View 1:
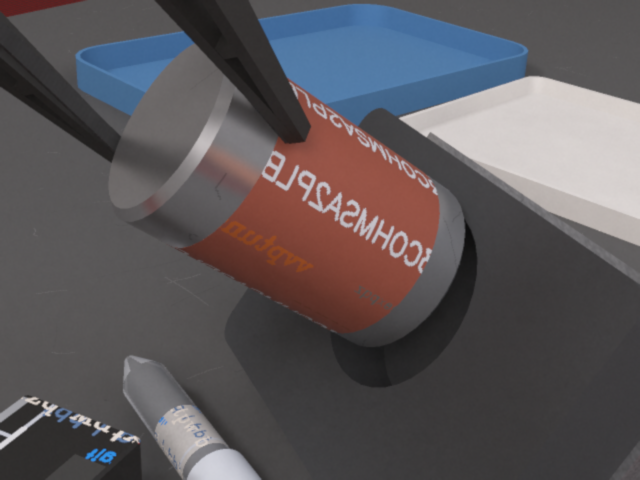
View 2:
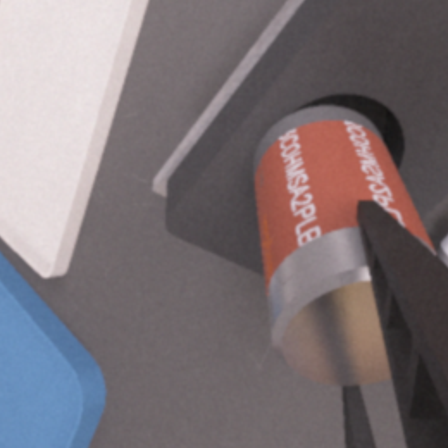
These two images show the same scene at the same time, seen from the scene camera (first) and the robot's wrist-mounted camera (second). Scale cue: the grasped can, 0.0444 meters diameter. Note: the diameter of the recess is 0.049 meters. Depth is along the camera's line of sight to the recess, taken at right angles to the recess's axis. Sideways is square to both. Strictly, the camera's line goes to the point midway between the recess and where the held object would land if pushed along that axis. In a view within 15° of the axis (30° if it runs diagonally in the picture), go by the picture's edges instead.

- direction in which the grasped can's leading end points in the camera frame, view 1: [0.73, 0.43, 0.53]
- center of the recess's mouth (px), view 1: [399, 292]
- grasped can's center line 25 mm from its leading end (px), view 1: [327, 222]

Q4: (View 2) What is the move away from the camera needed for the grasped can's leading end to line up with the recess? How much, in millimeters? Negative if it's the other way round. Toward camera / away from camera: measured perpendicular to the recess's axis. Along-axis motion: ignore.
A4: 2.8

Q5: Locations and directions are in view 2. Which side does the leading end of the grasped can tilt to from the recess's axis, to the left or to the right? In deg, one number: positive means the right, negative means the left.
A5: 3

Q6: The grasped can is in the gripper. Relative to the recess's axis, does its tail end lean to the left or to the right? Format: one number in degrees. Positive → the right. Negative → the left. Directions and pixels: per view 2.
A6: -3
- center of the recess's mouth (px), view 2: [335, 159]
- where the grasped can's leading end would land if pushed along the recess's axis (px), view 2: [317, 159]
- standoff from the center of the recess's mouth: 1.3 mm
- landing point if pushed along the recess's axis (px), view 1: [404, 268]
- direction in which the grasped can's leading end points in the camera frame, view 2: [-0.10, -0.64, 0.77]
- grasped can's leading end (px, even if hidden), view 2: [318, 161]

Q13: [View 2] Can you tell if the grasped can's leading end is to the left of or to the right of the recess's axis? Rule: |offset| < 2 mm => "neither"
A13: left

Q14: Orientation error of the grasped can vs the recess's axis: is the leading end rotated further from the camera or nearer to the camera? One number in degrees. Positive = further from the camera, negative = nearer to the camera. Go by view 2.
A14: 0
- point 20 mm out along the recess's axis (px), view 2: [350, 193]
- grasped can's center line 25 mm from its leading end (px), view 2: [331, 208]
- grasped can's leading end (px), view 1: [400, 266]
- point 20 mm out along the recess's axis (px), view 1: [341, 261]

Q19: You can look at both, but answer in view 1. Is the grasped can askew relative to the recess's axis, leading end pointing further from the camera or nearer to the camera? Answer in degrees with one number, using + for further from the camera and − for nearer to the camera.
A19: -3
